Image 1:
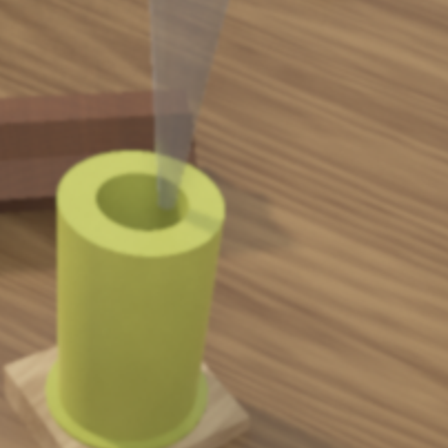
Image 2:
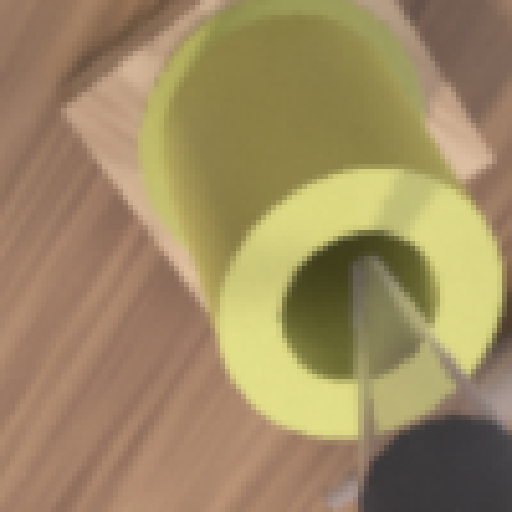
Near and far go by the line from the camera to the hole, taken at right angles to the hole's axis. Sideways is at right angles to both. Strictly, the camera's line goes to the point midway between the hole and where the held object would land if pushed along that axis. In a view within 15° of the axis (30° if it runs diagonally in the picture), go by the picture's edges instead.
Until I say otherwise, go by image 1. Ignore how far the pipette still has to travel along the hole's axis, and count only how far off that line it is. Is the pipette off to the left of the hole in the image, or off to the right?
It's off to the right.
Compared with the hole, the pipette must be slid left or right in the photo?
Left
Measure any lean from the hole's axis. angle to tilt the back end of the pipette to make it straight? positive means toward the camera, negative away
+3°
